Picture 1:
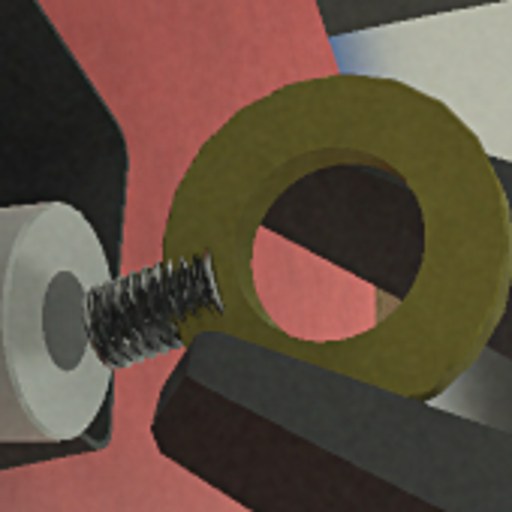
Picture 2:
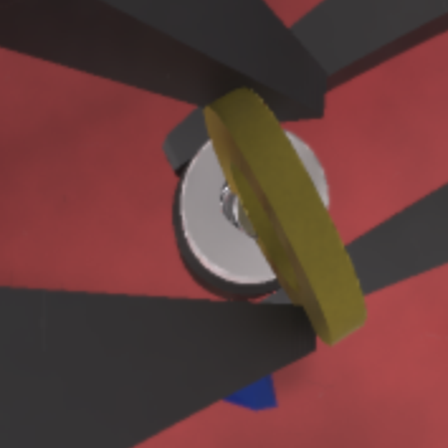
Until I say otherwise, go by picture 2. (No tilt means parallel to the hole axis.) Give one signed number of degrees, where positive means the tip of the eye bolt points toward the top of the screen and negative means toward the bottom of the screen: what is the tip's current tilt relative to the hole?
13
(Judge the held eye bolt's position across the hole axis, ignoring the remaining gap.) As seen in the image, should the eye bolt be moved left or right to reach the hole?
Right
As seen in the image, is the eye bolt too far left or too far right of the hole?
Too far left
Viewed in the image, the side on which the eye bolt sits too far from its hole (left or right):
Left
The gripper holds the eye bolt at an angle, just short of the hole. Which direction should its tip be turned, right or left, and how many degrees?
Right, 8 degrees
